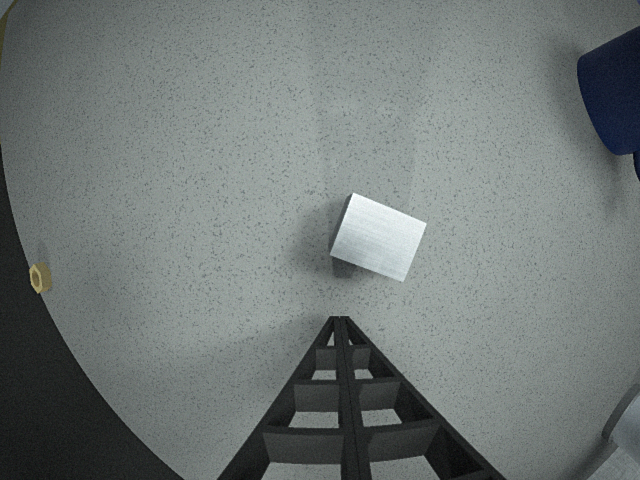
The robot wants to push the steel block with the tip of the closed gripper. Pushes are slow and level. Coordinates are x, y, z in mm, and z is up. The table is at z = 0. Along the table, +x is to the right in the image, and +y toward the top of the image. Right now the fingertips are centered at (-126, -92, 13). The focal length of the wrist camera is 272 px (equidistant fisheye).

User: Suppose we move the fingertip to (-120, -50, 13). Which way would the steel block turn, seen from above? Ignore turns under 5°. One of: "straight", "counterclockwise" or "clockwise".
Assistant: clockwise
